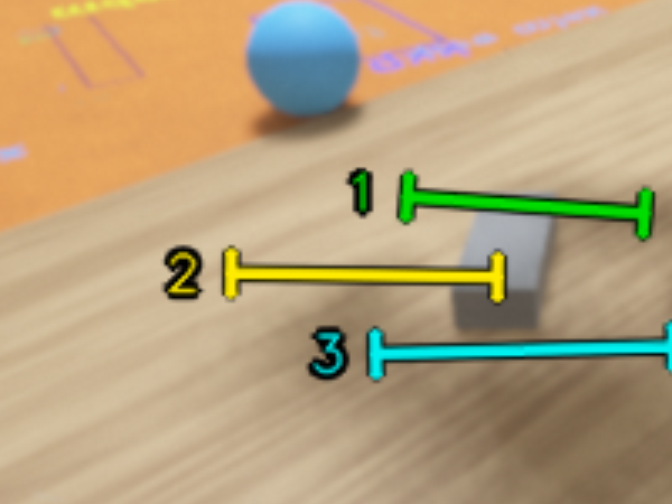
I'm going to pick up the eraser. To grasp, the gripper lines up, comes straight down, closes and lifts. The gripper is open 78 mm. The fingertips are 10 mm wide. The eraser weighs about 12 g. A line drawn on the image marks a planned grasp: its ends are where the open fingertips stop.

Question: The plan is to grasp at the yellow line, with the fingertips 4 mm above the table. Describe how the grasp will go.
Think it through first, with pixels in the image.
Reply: Open fingertips: (231, 273) and (497, 277)
Way in: a finger hits the eraser at (492, 262).
Answer: A finger hits the eraser on the way in.
